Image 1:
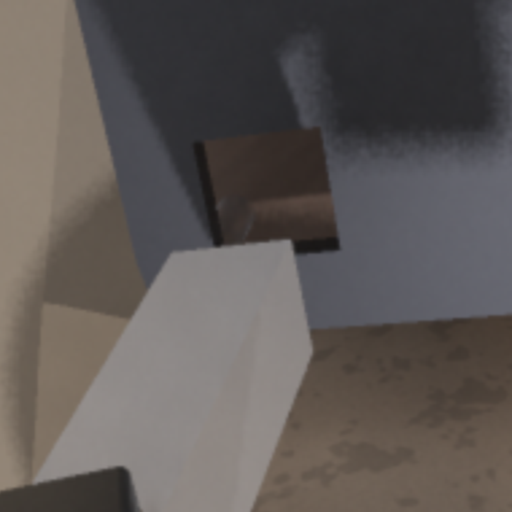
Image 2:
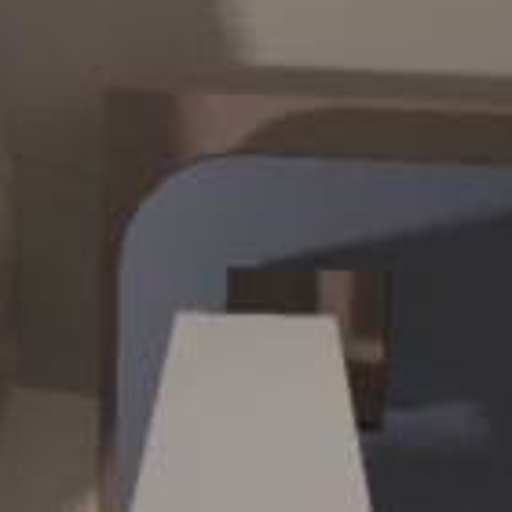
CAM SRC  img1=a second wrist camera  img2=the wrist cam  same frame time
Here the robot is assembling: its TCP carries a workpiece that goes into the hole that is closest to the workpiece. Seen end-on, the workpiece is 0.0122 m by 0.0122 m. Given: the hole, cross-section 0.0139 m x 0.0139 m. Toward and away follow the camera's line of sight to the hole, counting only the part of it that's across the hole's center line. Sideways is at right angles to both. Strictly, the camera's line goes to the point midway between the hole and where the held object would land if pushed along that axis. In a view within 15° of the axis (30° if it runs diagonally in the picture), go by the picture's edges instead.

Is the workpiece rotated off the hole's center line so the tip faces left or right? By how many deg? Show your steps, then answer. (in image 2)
Tip at (254, 392)
30 mm back along its center line: (251, 492)
If it were straight, that would be at (251, 492)
The difference has a component of 0.0 px left
At about 15.68 px/mm, that's 0.0 / 15.68 = 0.0 mm
Its tail end leans asin(0.0 / 30) = 0° that way
Answer: 0°
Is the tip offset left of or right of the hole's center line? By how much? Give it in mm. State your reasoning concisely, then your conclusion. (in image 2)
Tip at (254, 392), hole at (305, 349)
Gap along the axis ≈ 16.6 mm
Pushed straight in, it lands at (255, 350)
Its miss has a component of 50.4 px left
Scale that way ≈ 11.72 px/mm
Offset = 50.4 / 11.72 = 4.3 mm
Answer: 4.3 mm left
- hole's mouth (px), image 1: (267, 196)
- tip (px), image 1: (242, 302)
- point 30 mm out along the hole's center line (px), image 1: (199, 326)
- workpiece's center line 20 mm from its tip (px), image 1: (193, 402)
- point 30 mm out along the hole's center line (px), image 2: (313, 431)
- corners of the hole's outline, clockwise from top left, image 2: (227, 265), (391, 272), (382, 432), (221, 426)
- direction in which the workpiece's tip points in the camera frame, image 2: [0.00, -0.26, 0.97]
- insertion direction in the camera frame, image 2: [0.00, -0.26, 0.97]
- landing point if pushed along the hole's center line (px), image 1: (276, 233)
